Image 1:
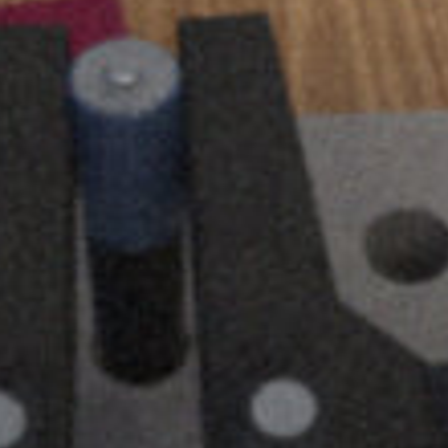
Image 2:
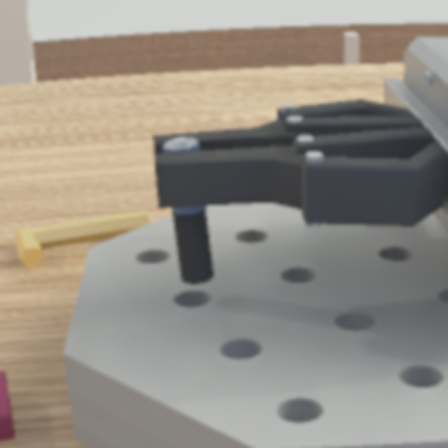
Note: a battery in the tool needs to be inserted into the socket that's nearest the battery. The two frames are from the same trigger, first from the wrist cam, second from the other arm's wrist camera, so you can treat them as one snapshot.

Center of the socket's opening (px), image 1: (140, 343)
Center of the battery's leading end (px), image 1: (140, 330)
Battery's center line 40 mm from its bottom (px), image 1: (126, 104)
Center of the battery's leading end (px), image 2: (197, 277)
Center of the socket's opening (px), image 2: (192, 298)
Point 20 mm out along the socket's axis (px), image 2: (189, 239)
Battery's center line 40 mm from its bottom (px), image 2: (182, 156)
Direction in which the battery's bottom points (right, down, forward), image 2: [0.07, 0.86, 0.51]
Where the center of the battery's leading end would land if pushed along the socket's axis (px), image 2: (198, 298)
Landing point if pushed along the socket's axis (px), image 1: (141, 356)
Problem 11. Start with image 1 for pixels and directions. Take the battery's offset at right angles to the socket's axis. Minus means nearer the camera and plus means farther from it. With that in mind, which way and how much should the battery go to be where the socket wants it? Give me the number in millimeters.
+1.9 mm
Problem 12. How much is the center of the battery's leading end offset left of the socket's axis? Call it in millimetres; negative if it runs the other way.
-0.1
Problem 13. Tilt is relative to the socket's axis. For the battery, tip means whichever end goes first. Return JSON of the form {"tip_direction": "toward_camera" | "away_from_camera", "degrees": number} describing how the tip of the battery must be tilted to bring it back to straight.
{"tip_direction": "away_from_camera", "degrees": 4}
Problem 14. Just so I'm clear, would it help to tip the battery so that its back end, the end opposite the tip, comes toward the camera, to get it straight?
Yes
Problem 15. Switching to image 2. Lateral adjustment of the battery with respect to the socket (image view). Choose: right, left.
Left
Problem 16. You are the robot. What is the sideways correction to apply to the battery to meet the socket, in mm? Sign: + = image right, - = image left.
-1.9 mm
